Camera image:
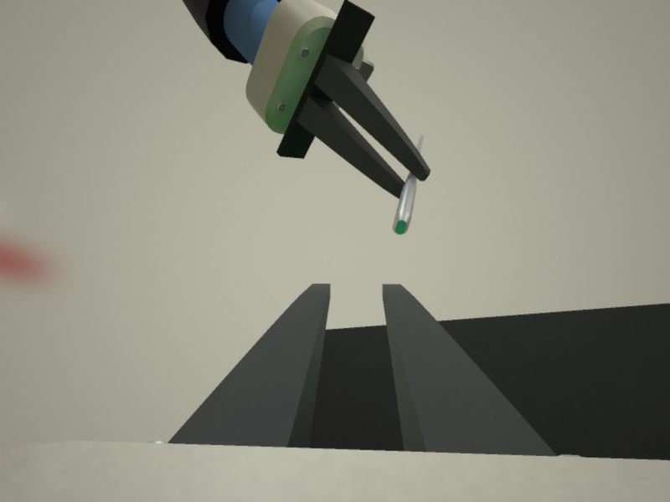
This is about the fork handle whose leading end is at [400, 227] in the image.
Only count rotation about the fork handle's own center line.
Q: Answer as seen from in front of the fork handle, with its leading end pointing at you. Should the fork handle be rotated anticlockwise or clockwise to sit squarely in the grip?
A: clockwise
